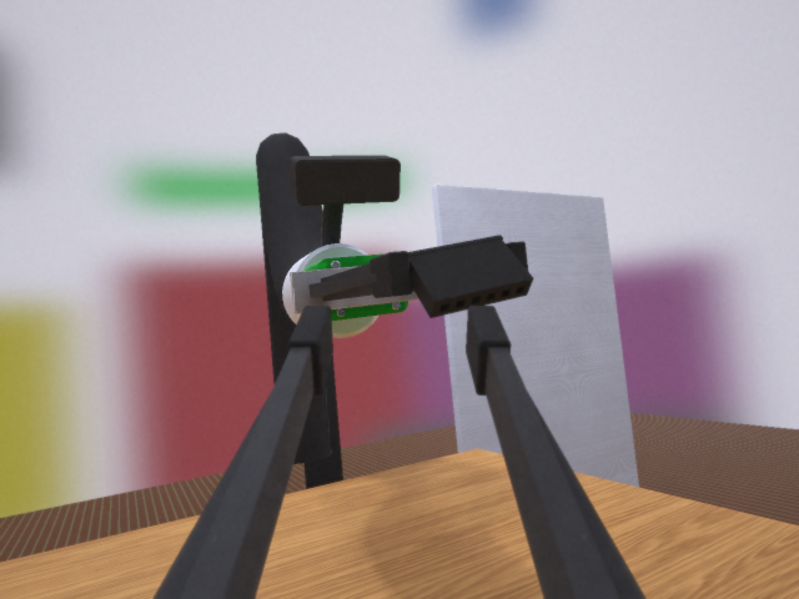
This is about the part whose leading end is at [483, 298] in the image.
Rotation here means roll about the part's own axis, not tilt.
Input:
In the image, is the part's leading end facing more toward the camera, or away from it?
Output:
toward
